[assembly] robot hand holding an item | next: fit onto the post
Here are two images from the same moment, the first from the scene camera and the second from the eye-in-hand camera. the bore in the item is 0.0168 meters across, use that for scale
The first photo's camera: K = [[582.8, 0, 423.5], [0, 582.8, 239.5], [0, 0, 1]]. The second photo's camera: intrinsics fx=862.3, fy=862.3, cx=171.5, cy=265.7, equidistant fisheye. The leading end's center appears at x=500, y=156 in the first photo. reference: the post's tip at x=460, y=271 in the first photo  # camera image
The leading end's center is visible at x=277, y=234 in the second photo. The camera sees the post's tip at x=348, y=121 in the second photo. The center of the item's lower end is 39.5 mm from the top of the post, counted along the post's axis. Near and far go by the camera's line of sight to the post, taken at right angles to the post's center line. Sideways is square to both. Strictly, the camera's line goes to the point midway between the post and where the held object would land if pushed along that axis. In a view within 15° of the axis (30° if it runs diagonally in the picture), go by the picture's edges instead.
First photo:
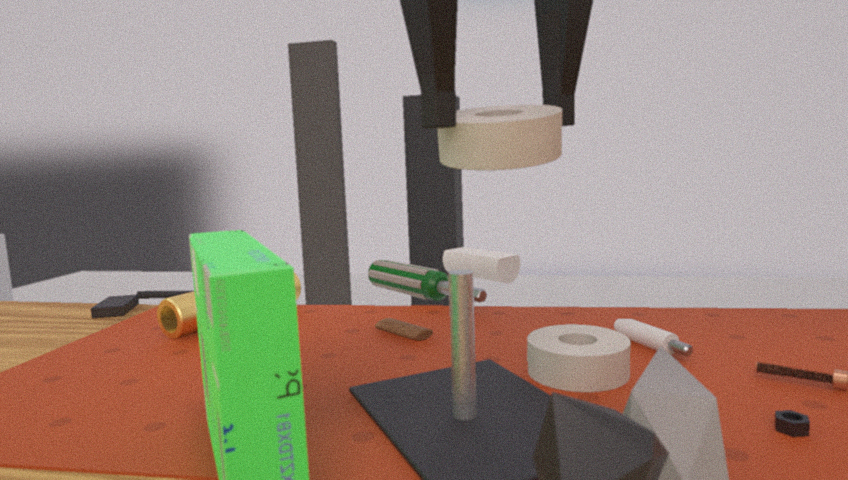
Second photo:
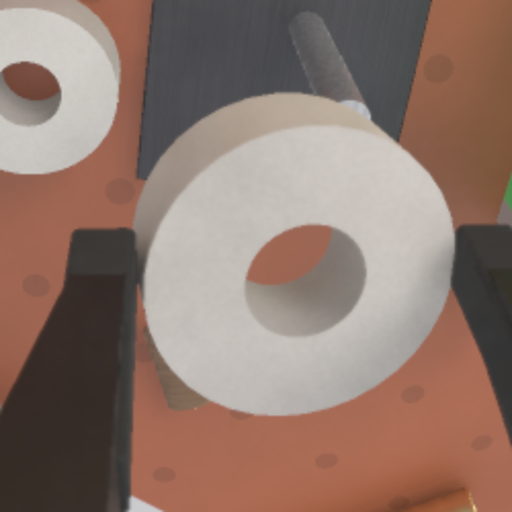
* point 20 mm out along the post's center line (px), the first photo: x=459, y=215
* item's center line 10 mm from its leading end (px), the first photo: x=499, y=128
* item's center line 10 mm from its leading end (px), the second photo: x=295, y=264
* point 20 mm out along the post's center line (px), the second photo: x=370, y=171
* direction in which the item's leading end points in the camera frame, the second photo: [-0.14, -0.44, 0.89]
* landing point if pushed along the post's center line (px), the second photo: x=253, y=119
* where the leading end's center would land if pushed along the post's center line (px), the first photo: x=502, y=265

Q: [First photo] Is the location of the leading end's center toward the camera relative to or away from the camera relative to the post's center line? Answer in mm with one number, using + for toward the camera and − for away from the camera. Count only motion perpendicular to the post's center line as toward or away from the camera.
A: -10.4

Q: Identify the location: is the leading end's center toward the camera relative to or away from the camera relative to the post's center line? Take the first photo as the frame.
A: away

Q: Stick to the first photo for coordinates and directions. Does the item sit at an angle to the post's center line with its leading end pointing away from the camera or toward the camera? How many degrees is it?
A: away, 11°

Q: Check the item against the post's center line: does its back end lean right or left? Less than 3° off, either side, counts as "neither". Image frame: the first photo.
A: neither

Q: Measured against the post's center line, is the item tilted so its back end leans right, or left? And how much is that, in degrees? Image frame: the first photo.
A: left, 1°

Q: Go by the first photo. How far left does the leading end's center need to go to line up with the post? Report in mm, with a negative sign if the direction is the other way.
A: 14.9

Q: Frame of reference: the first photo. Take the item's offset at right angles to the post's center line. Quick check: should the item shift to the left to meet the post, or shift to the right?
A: It should shift to the left.

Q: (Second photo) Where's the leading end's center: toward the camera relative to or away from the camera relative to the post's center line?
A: toward
